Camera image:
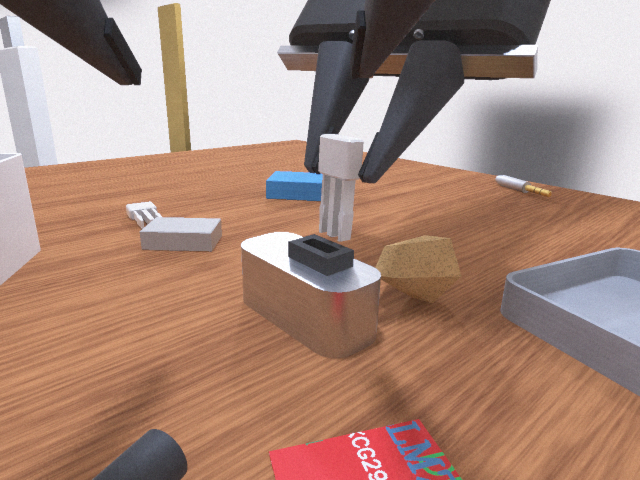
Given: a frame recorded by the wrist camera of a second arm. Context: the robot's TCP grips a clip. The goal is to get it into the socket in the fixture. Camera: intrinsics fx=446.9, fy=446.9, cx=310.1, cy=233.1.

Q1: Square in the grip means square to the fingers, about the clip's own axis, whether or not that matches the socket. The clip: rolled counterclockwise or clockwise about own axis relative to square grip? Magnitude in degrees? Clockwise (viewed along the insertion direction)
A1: clockwise, 20°

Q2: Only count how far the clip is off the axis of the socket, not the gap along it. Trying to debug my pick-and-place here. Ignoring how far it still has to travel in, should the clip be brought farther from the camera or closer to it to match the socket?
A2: Closer

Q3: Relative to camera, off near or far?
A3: Far

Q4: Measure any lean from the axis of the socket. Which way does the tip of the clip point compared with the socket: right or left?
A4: Left
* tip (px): [334, 235]
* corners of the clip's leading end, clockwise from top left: [318, 232], [329, 230], [350, 239], [339, 241]
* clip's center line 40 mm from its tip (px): [340, 151]
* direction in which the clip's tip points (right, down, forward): [-0.05, 0.95, 0.31]
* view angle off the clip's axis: 72°
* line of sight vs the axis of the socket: 69°
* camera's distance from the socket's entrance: 20.9 cm
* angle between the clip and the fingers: 40°
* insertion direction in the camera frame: [-0.02, 0.94, 0.34]
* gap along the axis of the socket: 2.7 mm
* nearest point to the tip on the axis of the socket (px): [320, 240]
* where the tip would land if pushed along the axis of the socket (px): [334, 241]
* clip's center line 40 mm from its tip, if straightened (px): [337, 151]
